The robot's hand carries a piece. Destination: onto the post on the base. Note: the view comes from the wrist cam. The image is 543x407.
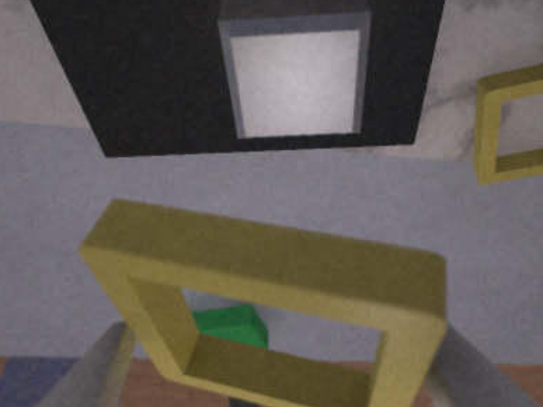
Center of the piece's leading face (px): (275, 308)
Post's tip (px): (296, 89)
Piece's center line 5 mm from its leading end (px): (266, 338)
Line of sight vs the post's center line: 33.7°
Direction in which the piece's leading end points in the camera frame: [0.26, -0.71, 0.65]
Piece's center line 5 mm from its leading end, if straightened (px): (274, 339)
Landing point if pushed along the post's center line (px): (277, 159)

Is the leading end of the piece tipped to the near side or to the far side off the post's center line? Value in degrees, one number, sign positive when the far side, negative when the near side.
-0.3

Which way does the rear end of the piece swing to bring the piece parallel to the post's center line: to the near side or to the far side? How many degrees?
Near side, 0.3°

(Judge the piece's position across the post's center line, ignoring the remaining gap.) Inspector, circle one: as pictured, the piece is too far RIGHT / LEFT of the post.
Left

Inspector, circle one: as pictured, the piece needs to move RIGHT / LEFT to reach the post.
Right

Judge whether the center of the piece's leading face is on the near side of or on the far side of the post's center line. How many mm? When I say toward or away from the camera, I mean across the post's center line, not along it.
Far side, 17.2 mm

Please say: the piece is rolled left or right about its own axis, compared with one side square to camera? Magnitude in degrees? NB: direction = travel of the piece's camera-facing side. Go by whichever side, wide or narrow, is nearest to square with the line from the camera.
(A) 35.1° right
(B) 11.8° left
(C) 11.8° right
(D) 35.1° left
B

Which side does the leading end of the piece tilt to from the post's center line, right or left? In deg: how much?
Right, 14.4°

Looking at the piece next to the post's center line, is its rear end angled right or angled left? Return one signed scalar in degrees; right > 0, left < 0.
-14.4
